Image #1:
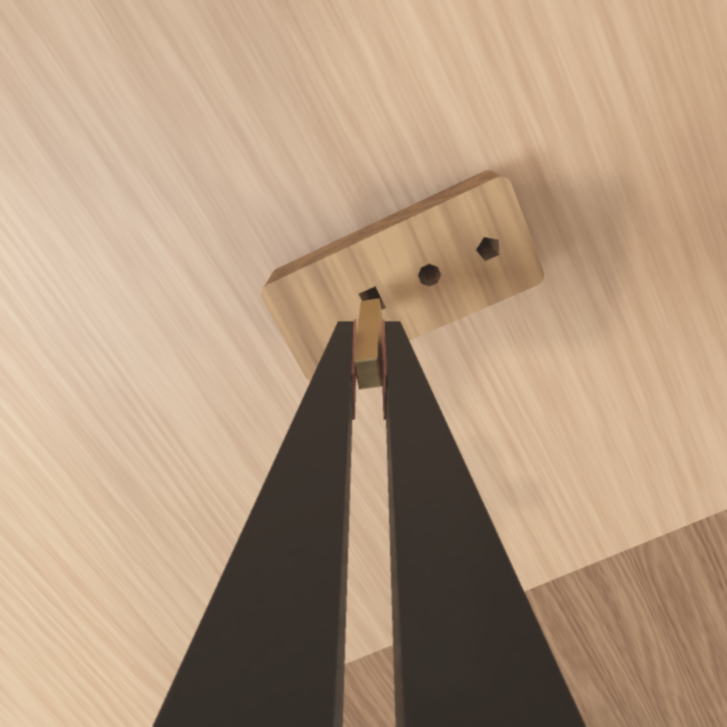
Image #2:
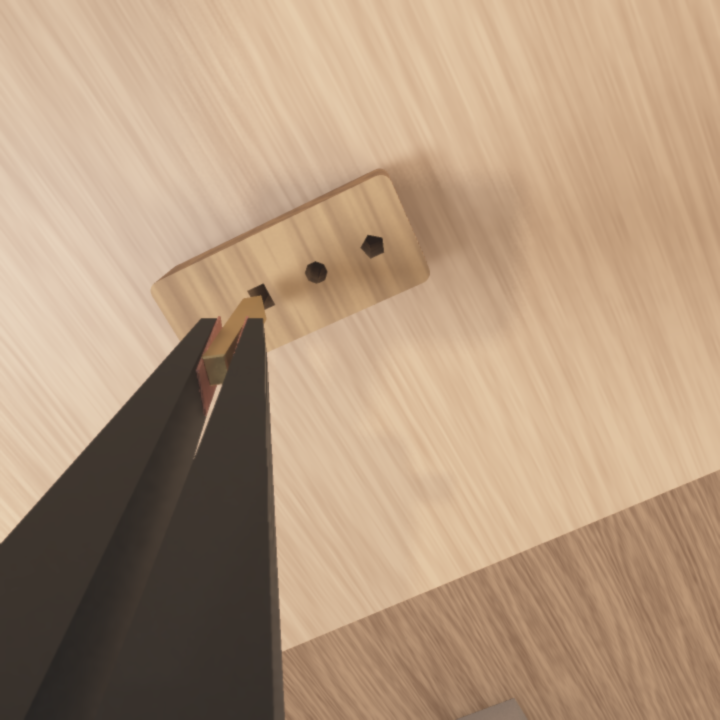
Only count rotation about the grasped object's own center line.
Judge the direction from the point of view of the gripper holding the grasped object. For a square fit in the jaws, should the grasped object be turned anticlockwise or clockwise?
clockwise
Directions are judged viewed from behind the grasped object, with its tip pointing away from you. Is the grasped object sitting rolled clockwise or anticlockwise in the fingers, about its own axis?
anticlockwise
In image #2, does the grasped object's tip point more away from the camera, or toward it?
away
